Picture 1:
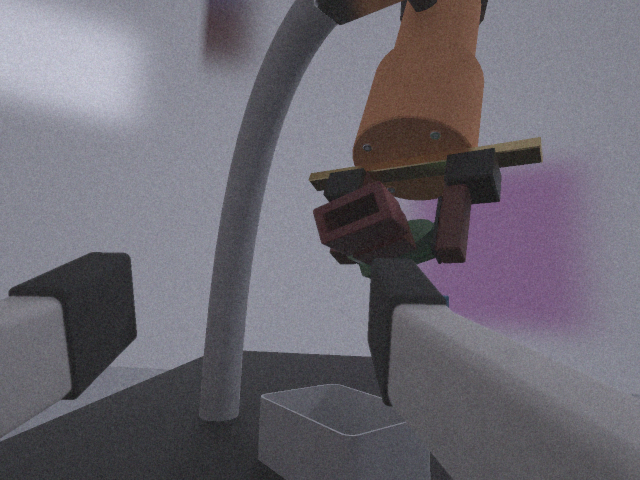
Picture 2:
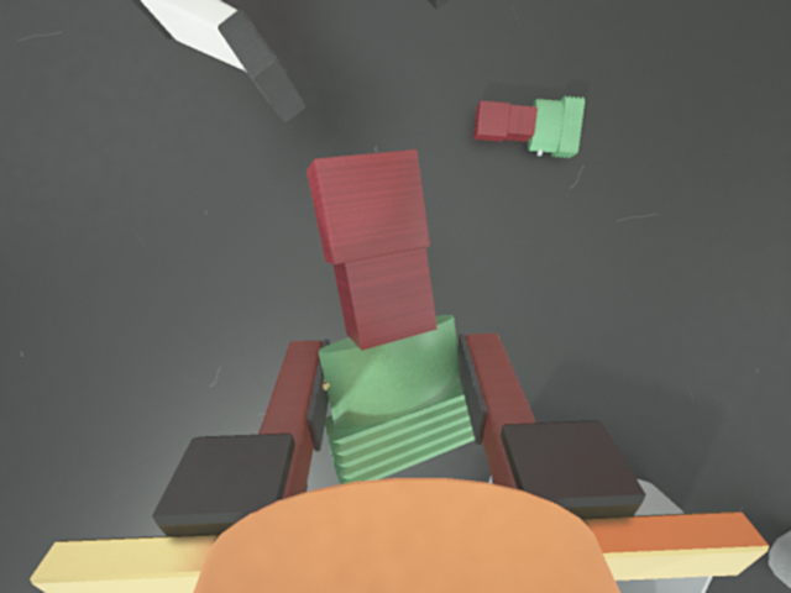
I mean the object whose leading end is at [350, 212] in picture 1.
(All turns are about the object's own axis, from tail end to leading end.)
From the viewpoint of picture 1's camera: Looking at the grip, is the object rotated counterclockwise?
yes

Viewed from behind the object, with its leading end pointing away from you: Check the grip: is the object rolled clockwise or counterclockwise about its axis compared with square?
clockwise

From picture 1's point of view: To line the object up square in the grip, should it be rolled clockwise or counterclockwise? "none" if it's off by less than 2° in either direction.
clockwise

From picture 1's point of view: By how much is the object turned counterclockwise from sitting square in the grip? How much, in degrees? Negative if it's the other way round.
20
